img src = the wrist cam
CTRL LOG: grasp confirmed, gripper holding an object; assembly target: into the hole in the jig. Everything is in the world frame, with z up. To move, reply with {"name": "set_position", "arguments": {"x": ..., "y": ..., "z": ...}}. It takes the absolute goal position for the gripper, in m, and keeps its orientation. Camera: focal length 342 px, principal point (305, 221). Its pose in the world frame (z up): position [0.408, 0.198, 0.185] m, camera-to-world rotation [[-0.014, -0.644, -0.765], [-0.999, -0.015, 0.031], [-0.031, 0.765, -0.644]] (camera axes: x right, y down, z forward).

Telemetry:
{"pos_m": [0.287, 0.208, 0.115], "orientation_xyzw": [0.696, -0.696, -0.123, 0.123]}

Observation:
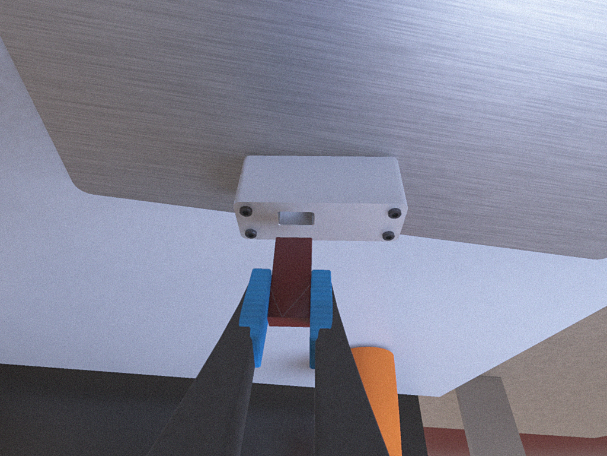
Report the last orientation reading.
[0.696, -0.696, -0.123, 0.123]

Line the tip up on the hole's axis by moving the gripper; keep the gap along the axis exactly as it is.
{"name": "set_position", "arguments": {"x": 0.287, "y": 0.208, "z": 0.115}}
